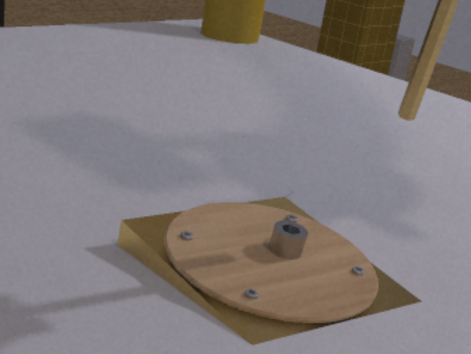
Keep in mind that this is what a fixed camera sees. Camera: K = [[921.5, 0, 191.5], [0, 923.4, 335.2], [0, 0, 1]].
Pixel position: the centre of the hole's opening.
(291, 229)

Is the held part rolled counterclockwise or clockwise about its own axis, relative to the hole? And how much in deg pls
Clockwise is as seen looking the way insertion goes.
Hard to tell from this view: somewhere between 31° clockwise and 5° counterclockwise. A closer look or another angle would help.

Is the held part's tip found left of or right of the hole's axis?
Right

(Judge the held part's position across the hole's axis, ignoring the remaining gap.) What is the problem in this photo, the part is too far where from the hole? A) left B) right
B

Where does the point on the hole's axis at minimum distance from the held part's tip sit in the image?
(323, 123)

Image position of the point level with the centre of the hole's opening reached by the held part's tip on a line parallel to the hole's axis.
(370, 217)

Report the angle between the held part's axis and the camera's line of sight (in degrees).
72°

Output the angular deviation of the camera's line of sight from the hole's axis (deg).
64°

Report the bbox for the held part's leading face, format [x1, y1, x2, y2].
[397, 113, 413, 121]

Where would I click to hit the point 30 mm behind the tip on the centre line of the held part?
(436, 34)

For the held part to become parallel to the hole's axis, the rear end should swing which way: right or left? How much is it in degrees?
Left, 1°

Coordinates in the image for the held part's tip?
(405, 117)

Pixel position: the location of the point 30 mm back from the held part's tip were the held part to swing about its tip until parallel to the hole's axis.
(435, 34)

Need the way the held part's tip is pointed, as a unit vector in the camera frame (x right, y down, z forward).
[-0.21, 0.79, 0.57]

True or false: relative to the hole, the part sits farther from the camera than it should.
True
